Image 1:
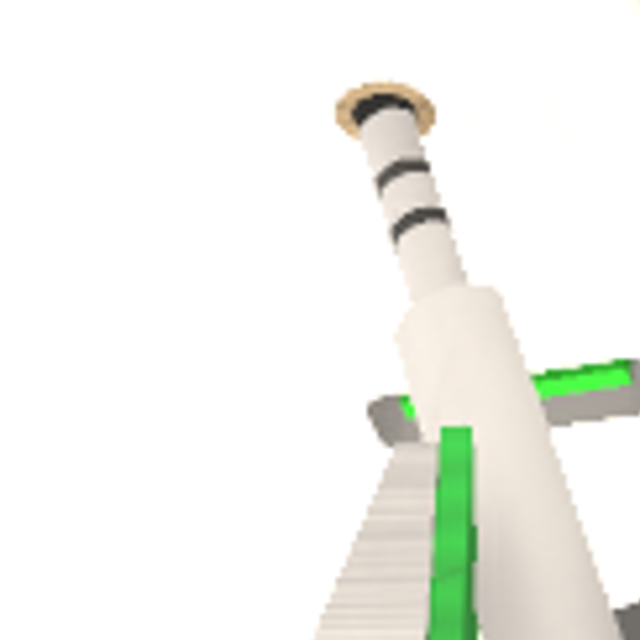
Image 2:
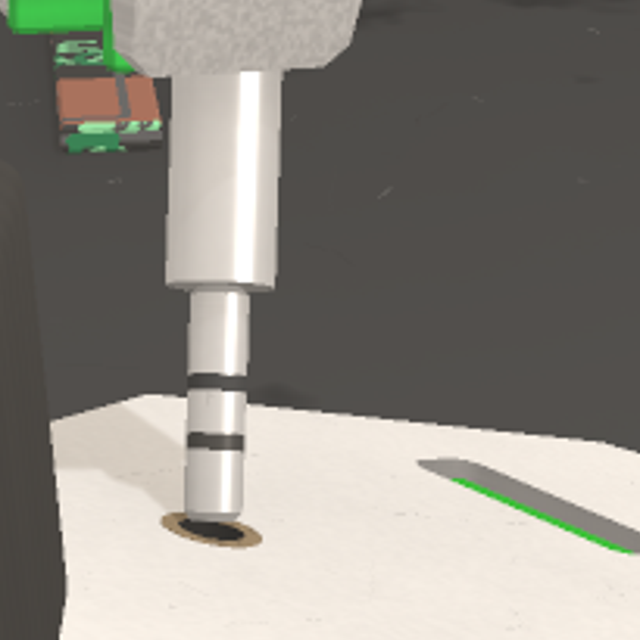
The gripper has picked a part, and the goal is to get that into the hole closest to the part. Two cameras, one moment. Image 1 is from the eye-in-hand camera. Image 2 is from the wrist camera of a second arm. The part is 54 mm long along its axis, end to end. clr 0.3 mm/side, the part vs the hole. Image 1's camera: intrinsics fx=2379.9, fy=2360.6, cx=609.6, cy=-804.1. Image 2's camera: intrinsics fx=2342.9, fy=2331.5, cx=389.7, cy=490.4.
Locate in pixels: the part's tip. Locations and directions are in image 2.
[212, 521]
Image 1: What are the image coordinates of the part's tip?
[384, 121]
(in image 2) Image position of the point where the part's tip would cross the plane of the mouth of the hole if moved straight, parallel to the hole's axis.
[211, 530]
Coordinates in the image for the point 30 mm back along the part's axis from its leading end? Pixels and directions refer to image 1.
[538, 596]
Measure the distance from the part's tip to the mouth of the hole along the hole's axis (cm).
0.1 cm
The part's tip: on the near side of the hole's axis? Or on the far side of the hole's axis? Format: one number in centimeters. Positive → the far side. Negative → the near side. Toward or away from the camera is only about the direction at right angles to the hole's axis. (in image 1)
0.0
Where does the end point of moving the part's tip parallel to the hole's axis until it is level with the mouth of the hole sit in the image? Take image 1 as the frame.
[385, 113]
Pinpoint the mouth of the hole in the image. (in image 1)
[384, 114]
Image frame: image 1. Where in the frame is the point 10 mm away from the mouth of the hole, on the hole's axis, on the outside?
[373, 261]
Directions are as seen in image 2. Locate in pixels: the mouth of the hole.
[211, 530]
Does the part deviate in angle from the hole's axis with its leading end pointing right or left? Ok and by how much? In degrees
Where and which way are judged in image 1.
left, 18.7 degrees
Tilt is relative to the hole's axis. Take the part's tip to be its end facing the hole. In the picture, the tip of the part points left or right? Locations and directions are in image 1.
left
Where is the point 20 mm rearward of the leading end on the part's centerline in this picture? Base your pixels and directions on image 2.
[223, 186]
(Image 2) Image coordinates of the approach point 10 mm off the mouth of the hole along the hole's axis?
[244, 369]
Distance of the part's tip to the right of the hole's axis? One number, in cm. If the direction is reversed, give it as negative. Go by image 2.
0.0
